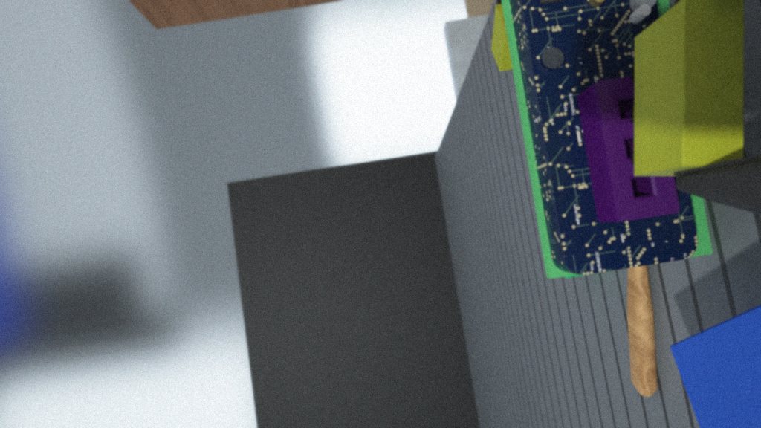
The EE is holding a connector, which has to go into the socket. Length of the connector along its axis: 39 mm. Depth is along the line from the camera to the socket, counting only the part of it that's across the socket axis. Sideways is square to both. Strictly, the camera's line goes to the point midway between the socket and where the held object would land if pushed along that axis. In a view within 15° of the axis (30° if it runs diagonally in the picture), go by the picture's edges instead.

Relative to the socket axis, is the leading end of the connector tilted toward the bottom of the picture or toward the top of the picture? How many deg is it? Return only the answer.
0°
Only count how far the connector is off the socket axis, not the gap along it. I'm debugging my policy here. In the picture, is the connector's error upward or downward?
Upward
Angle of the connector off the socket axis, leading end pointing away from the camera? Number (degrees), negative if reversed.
3
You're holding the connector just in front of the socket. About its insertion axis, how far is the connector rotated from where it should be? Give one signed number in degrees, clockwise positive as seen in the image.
+9°
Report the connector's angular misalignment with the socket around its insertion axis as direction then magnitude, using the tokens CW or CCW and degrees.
CW 9
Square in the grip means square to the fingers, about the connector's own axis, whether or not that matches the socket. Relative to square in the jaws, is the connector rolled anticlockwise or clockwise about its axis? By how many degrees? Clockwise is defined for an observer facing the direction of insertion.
0°
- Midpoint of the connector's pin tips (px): (637, 116)
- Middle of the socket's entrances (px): (637, 146)
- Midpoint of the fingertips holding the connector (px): (688, 95)
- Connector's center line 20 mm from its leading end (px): (670, 101)
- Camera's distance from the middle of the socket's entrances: 17.5 cm
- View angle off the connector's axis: 25°
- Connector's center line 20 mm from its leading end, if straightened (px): (675, 99)
